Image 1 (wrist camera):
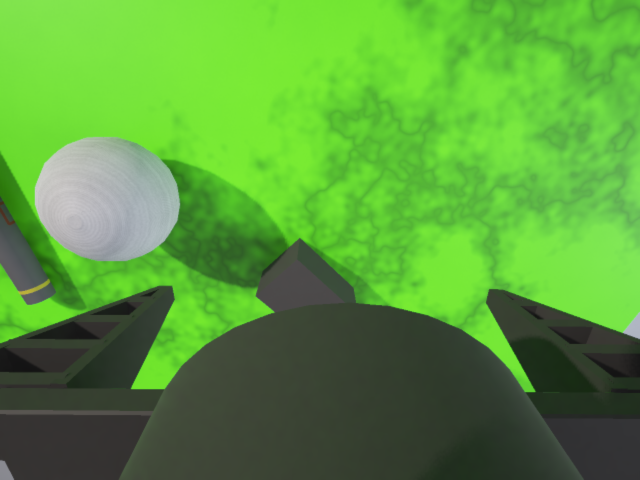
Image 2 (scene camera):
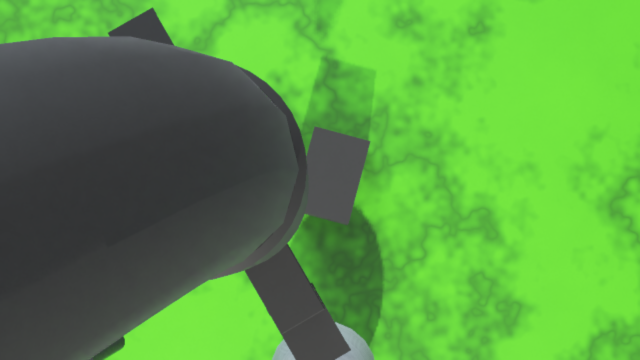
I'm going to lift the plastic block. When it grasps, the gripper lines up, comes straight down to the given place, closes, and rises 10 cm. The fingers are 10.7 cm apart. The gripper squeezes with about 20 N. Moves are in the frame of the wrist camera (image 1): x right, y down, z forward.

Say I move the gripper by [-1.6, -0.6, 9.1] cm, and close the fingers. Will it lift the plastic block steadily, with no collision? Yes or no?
No

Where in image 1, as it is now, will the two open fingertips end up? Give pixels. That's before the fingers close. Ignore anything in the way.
[210, 259] and [389, 261]
